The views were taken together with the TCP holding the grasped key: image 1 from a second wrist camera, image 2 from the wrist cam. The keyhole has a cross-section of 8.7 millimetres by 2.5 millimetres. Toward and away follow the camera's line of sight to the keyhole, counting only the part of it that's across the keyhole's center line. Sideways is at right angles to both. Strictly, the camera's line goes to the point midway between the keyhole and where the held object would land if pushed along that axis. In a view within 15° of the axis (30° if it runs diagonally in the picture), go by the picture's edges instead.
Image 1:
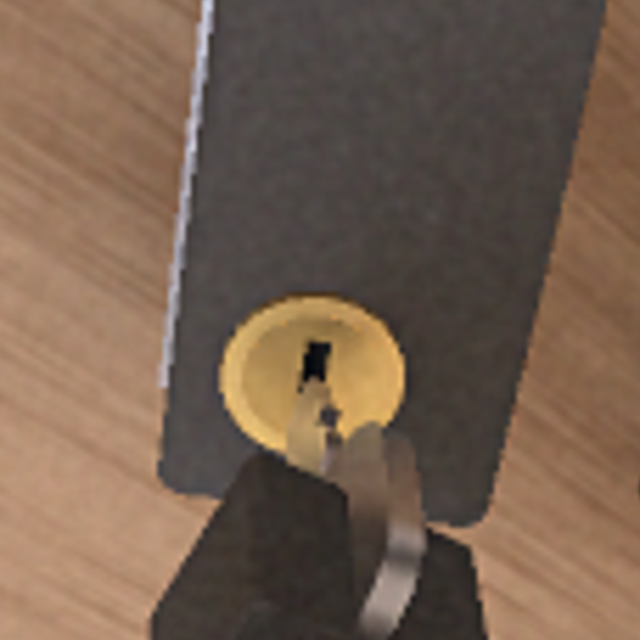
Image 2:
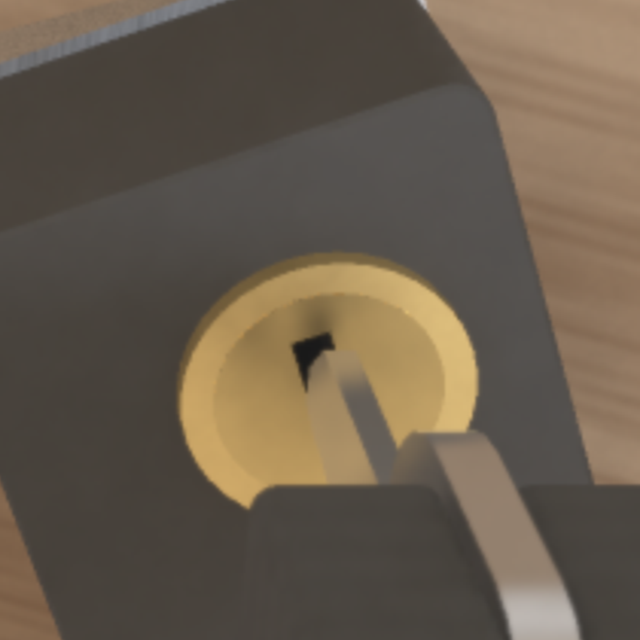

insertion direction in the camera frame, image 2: [0.00, -0.43, 0.91]
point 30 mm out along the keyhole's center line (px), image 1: (318, 558)
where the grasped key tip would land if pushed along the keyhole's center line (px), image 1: (312, 388)
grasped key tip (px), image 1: (312, 389)
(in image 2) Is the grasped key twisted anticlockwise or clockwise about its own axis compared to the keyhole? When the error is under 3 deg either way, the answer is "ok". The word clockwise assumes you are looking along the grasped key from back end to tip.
clockwise
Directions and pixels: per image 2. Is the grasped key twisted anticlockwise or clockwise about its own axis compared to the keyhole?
clockwise
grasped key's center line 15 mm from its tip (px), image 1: (317, 469)
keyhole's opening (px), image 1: (312, 379)
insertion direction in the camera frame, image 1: [0.04, -0.57, 0.82]
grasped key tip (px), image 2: (323, 385)
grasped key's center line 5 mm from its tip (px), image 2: (339, 427)
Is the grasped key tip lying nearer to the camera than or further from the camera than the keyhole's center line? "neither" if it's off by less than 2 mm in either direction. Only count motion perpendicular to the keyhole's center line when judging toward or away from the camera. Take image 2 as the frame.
neither
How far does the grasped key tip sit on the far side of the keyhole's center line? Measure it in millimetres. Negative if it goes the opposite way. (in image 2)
-1.0
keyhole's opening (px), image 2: (328, 396)
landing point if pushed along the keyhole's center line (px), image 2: (322, 383)
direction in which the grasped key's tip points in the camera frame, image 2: [0.00, -0.44, 0.90]
